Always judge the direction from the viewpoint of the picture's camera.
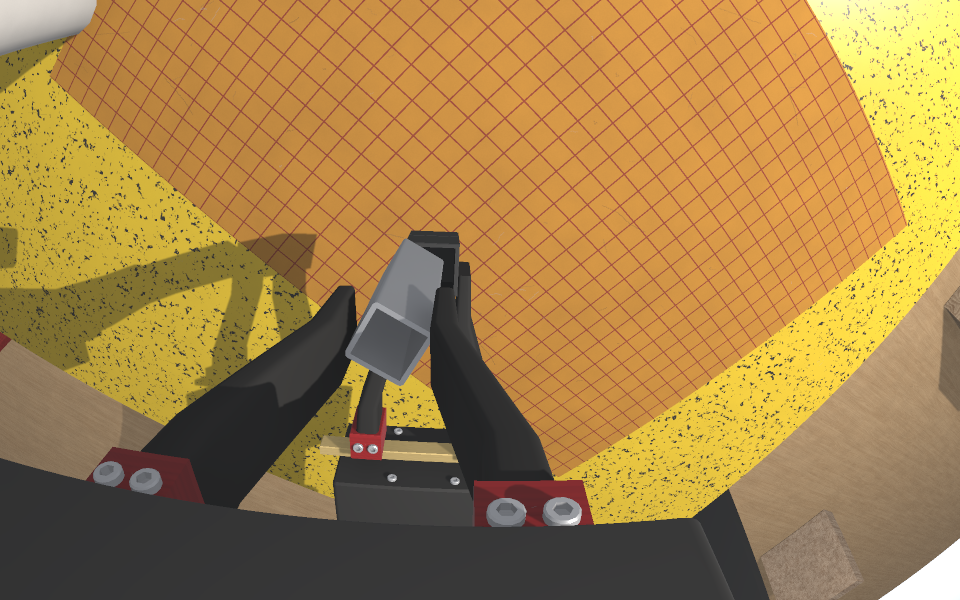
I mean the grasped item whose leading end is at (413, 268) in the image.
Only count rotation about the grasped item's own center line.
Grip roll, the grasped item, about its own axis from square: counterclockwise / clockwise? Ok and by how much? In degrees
Clockwise, 31 deg
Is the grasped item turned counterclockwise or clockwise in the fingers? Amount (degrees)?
Clockwise, 31 deg
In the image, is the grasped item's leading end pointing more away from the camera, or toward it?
Away
